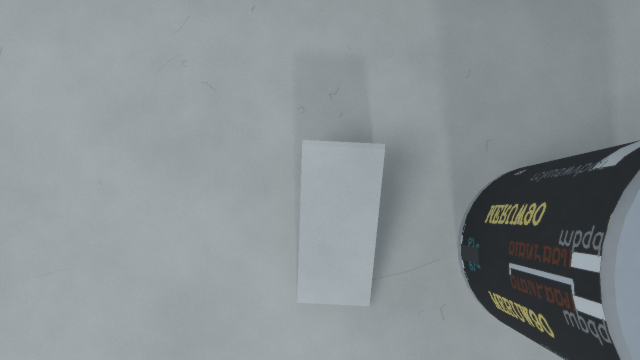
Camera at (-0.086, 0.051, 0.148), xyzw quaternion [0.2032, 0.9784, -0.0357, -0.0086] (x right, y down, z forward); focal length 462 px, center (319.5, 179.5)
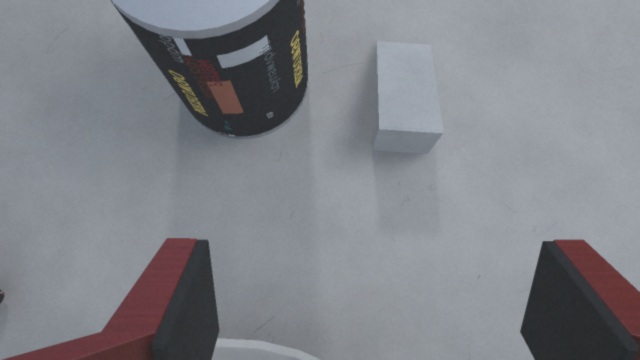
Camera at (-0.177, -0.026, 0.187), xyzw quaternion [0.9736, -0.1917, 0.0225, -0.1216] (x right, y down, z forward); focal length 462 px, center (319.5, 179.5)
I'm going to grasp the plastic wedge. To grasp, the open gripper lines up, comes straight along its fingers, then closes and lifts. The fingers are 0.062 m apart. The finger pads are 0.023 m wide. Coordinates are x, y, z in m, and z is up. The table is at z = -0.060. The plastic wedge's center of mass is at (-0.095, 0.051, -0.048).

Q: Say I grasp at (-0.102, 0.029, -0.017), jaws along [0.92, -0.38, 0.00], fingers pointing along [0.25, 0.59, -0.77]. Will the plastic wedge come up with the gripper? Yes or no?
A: No

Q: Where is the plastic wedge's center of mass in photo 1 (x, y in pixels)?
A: (338, 206)
